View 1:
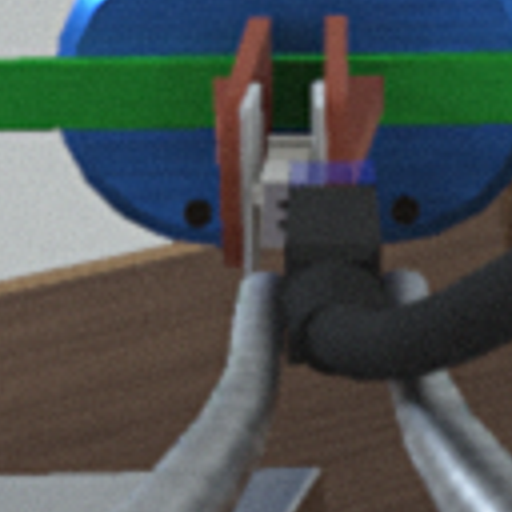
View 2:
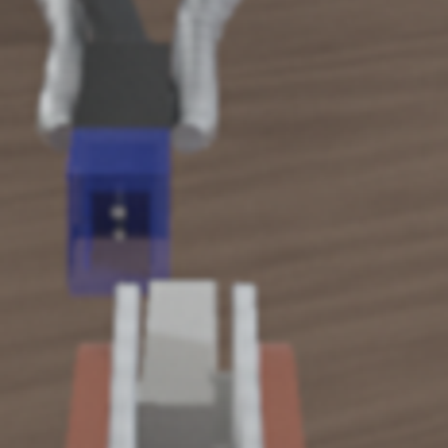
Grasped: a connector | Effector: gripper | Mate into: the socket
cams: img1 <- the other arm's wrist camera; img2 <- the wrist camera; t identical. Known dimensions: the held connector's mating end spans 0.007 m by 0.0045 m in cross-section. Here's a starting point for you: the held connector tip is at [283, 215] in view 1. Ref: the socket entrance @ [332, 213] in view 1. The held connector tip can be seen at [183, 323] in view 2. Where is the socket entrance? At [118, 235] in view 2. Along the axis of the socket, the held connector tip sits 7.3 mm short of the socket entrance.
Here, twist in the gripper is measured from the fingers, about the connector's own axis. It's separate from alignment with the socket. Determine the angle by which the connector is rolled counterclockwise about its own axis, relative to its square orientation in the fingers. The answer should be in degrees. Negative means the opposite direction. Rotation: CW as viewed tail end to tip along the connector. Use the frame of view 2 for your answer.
0.0
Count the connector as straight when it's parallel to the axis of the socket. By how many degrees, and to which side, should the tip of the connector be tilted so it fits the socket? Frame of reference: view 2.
2.3° to the left
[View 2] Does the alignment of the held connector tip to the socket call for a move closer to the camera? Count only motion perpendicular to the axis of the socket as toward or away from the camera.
yes
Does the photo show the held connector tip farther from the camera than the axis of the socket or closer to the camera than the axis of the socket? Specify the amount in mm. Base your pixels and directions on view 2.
2 mm farther
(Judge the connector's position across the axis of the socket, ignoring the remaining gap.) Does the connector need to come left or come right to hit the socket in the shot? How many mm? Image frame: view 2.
Left, 5 mm
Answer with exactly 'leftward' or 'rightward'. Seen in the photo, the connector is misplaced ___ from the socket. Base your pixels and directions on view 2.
rightward
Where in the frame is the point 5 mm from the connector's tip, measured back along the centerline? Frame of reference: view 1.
[286, 199]
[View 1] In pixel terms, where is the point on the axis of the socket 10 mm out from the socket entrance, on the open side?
[332, 181]
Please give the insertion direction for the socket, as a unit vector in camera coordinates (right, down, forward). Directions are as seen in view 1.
[0.02, 0.20, -0.98]
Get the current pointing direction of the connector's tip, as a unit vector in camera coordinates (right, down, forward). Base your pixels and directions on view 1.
[-0.02, 0.20, -0.98]
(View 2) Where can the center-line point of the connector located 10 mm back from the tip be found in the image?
[177, 414]
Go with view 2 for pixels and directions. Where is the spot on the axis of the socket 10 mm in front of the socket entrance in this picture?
[112, 313]
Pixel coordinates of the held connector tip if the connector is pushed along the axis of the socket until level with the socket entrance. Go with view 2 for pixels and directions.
[183, 265]
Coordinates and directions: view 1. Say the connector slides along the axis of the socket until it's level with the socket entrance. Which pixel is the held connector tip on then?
[281, 239]
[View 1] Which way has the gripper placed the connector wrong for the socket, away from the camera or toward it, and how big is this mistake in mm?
Away from the camera, 3 mm.
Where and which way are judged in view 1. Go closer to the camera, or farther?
Closer.
